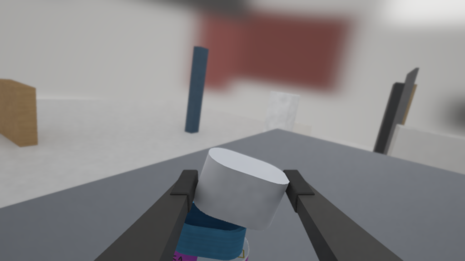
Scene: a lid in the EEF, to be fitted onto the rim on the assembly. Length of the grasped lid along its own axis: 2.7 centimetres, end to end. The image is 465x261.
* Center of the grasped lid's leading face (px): (232, 207)
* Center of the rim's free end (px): (210, 215)
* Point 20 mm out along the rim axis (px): (215, 182)
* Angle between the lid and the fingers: 91 deg
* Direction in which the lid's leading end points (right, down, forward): [-0.34, 0.92, 0.20]
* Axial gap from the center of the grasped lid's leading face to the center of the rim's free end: 5.9 mm
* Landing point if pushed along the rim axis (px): (230, 217)
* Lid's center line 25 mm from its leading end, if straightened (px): (239, 165)
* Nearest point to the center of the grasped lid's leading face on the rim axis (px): (212, 205)
